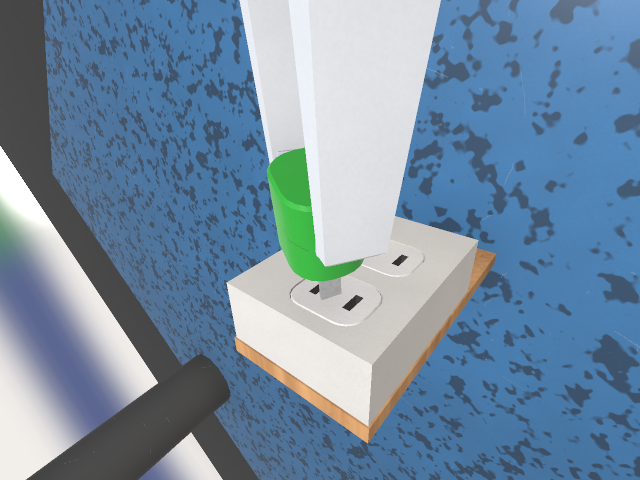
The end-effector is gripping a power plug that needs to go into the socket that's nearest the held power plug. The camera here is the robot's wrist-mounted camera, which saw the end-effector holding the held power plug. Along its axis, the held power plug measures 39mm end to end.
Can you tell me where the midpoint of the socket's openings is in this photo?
[335, 294]
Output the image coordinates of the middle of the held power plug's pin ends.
[323, 281]
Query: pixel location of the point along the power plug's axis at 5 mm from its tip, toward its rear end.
[322, 270]
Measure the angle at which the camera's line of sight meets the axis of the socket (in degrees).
52 deg
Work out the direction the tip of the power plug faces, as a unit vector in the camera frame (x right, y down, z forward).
[0.06, 0.74, 0.67]
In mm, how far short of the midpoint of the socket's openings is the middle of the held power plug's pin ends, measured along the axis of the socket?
2.8 mm
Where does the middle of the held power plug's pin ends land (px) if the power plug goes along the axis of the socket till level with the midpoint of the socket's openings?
[323, 288]
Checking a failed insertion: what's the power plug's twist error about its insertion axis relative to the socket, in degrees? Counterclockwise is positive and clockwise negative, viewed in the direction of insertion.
-31°
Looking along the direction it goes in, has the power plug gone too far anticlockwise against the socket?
No
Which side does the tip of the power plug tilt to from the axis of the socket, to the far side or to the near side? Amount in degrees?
Far side, 13 deg
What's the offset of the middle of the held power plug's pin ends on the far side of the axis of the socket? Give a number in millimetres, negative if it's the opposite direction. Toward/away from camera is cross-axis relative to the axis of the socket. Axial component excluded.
3.2
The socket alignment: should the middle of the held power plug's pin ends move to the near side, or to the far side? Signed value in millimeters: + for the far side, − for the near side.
-3.2
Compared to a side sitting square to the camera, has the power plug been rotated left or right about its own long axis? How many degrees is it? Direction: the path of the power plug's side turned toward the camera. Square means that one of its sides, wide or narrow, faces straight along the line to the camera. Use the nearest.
Right, 18 deg
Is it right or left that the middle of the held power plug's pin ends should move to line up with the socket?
Right
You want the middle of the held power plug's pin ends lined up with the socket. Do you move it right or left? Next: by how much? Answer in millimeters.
Right, 3.9 mm
